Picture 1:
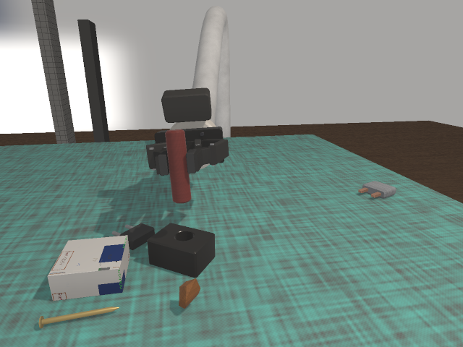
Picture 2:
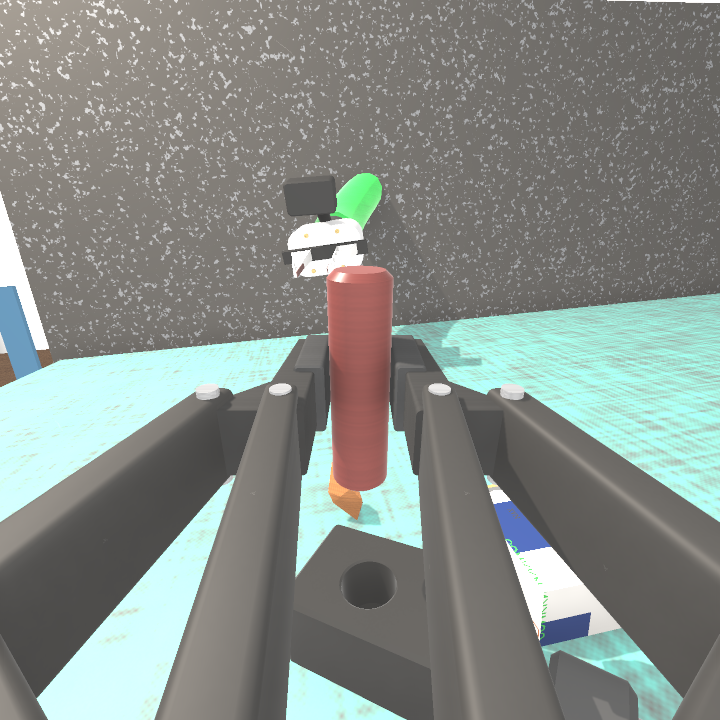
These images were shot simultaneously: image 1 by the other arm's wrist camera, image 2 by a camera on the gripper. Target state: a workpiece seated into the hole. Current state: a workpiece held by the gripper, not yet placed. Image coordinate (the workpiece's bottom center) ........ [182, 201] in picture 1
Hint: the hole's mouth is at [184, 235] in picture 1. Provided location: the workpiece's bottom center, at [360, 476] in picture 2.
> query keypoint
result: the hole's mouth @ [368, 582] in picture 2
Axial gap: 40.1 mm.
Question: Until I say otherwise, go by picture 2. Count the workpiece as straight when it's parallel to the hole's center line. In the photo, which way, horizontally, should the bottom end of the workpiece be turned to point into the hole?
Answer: Right
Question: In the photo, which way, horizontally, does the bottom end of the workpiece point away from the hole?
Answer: Left
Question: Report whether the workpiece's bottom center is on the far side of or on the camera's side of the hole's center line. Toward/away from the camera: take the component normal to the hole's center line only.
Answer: far side
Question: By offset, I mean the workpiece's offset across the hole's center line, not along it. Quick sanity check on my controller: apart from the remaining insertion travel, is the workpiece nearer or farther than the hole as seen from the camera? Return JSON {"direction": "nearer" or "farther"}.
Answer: {"direction": "farther"}
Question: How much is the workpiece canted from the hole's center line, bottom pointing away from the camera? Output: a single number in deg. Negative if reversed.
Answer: 6
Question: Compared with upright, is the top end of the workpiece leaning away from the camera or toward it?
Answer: toward
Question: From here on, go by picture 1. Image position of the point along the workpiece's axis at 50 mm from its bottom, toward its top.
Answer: [176, 150]
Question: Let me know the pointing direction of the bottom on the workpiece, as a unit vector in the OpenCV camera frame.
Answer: [0.07, 0.97, 0.22]
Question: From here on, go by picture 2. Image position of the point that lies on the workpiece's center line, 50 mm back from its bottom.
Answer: [360, 335]
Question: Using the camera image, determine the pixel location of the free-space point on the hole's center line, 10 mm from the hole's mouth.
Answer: [366, 559]
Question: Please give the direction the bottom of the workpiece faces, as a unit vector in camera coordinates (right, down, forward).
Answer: [0.00, 0.93, 0.38]
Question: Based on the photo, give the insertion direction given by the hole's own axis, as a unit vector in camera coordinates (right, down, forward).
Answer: [0.07, 0.96, 0.28]
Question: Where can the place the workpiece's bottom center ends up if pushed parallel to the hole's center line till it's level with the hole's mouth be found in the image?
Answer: [367, 572]
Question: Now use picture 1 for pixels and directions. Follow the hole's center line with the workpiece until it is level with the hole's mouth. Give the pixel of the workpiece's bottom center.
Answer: [184, 237]
